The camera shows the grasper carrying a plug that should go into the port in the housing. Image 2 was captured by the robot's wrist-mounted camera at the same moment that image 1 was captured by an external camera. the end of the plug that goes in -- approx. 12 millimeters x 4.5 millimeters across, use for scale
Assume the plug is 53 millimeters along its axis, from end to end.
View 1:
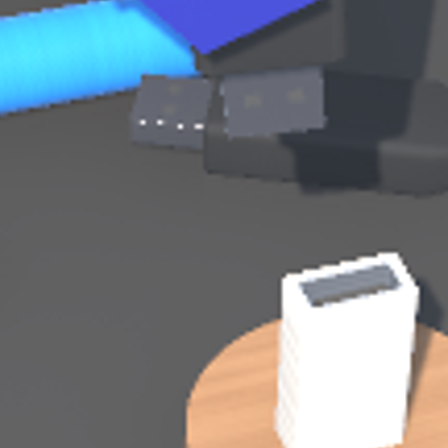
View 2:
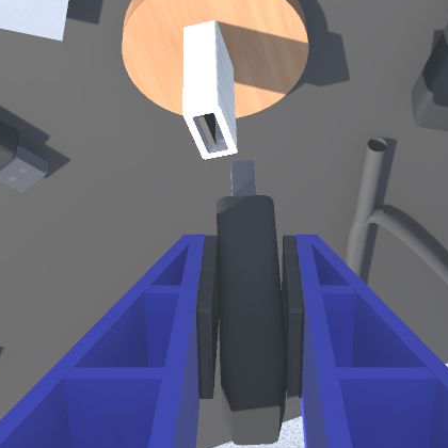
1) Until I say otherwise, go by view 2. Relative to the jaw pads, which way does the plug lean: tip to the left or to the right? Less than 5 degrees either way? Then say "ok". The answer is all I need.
ok
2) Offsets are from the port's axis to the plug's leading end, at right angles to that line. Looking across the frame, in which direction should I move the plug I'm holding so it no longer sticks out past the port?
To the left.
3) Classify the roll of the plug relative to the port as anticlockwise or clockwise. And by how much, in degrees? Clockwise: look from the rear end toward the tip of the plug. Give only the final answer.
Clockwise, 14.2 degrees
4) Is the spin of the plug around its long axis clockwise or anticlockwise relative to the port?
Clockwise
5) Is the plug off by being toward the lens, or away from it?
Toward the lens, 9.8 mm.
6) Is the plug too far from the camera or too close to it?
Too close to the camera, by 9.8 mm.
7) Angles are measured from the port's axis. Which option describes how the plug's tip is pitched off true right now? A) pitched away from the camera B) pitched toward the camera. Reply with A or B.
A
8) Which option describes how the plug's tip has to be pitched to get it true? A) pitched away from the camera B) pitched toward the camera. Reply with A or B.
B
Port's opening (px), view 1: (350, 285)
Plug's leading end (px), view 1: (274, 122)
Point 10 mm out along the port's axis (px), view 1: (355, 227)
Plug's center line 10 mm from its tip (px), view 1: (270, 58)
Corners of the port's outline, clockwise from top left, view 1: (298, 283), (388, 262), (402, 287), (311, 308)
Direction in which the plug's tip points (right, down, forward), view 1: [0.05, 0.71, 0.71]
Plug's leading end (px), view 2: (242, 182)
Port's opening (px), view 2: (210, 133)
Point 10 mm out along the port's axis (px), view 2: (211, 168)
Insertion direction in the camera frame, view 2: [-0.04, -0.82, 0.57]
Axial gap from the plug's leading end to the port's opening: 22.3 mm
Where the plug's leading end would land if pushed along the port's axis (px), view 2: (238, 100)
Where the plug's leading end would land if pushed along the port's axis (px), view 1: (269, 256)
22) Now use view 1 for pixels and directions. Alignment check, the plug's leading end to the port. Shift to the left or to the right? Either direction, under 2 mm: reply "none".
Right
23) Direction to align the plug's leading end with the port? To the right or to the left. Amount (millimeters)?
Right, 10.7 mm
